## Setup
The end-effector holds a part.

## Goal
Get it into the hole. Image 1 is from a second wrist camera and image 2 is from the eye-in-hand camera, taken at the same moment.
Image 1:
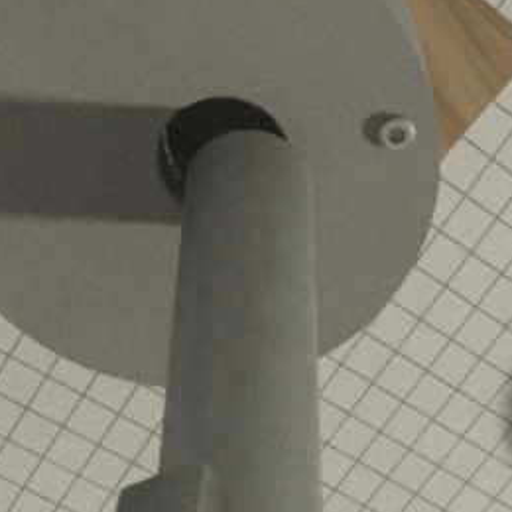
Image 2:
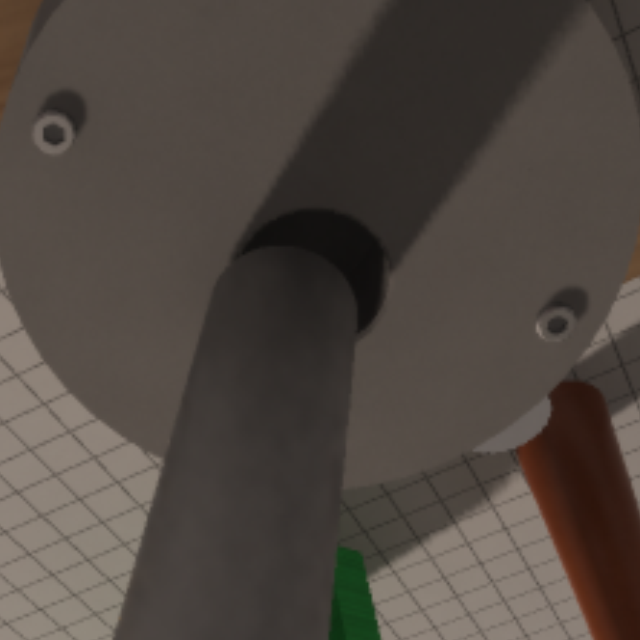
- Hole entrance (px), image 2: (312, 284)
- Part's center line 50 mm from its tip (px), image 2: (249, 492)
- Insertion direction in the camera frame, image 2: [-0.01, -0.63, 0.78]
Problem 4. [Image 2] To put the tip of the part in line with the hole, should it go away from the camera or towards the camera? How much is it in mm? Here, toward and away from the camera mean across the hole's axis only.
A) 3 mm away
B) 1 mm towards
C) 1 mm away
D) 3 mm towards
D
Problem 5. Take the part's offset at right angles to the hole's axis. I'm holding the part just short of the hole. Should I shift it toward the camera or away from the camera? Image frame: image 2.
I should shift it toward the camera.
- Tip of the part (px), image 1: (248, 185)
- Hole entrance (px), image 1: (222, 161)
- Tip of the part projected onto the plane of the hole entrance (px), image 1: (249, 175)
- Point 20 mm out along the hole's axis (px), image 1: (216, 213)
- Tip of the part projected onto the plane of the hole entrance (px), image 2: (281, 302)
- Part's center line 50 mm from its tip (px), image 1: (243, 369)
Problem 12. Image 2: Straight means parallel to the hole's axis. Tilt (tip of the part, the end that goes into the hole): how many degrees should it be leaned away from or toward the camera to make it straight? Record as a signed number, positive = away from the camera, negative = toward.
-3°
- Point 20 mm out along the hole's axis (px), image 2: (318, 349)
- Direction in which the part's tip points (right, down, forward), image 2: [0.10, -0.59, 0.80]
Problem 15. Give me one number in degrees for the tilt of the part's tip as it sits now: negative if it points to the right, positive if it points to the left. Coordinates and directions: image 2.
-6°
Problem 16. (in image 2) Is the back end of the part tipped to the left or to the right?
left
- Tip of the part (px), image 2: (282, 315)
